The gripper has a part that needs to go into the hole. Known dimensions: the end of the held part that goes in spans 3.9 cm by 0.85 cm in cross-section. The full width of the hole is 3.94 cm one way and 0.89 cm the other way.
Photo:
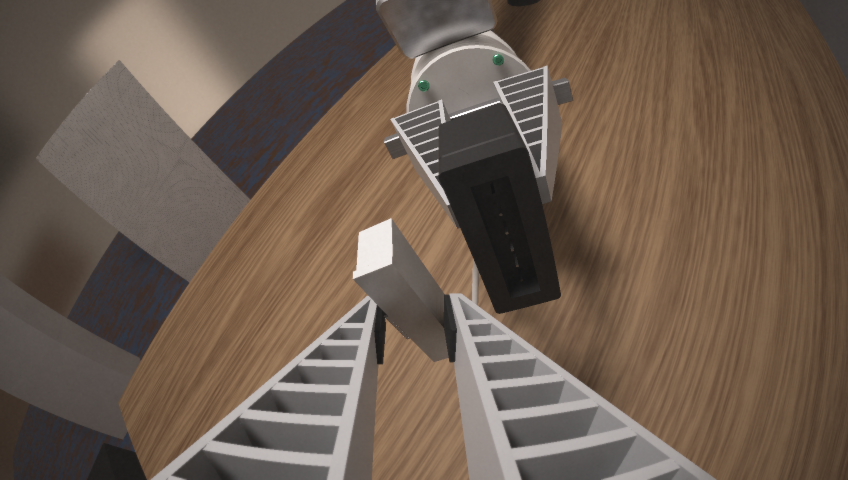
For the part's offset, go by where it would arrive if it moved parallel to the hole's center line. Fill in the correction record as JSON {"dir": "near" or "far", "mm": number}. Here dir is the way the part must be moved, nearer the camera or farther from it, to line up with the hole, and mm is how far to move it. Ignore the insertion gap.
{"dir": "near", "mm": 6.0}

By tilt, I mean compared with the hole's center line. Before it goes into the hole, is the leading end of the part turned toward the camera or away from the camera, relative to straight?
toward

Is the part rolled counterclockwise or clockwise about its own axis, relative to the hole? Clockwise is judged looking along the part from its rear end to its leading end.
counterclockwise

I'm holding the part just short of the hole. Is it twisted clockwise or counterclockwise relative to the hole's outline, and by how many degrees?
Counterclockwise, 3 degrees.

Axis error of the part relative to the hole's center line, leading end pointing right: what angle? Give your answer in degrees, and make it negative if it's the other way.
-7

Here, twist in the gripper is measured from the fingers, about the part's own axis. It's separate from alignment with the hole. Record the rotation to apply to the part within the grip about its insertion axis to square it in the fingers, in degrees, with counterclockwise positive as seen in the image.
-25°
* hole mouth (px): (510, 245)
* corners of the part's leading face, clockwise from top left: (359, 231), (391, 217), (455, 308), (428, 317)
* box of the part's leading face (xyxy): [359, 217, 455, 317]
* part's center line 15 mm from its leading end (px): (416, 322)
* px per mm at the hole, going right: 3.9
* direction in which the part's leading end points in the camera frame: [-0.06, -0.68, 0.73]
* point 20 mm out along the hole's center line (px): (523, 307)
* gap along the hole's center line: 2.4 mm
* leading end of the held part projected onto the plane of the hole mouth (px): (413, 268)
